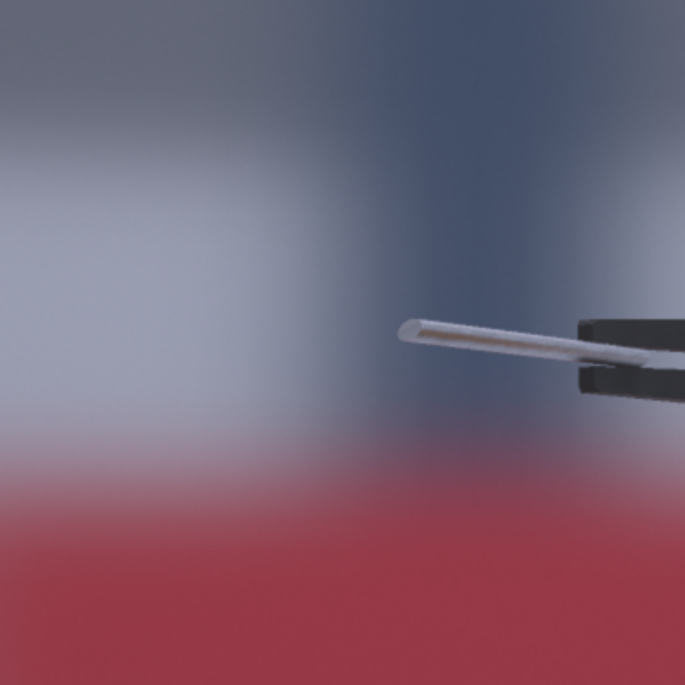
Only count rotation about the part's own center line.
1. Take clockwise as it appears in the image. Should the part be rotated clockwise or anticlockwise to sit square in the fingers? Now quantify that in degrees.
clockwise, 19.0°
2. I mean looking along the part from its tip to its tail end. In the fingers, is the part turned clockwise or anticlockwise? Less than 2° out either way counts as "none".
anticlockwise
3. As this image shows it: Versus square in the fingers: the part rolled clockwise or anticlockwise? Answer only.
anticlockwise
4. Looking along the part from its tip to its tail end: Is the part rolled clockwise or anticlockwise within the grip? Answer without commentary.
anticlockwise
